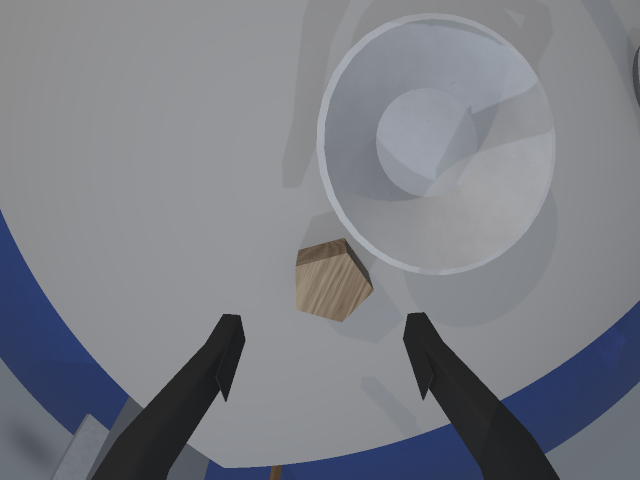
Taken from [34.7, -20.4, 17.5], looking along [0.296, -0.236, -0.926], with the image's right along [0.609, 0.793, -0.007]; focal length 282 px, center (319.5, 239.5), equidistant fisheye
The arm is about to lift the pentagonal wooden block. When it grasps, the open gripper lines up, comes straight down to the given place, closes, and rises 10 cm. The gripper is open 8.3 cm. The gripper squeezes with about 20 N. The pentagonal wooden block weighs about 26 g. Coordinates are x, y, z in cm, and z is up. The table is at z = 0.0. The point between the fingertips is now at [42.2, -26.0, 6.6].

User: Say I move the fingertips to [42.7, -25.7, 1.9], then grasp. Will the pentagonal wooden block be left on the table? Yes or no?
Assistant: No

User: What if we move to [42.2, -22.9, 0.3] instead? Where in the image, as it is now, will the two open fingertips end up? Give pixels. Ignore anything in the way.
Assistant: [297, 246] and [418, 244]

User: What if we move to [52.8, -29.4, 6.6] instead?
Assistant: [316, 432] and [424, 424]

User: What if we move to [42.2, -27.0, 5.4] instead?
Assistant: [235, 322] and [383, 322]

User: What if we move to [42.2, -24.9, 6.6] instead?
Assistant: [257, 319] and [423, 315]
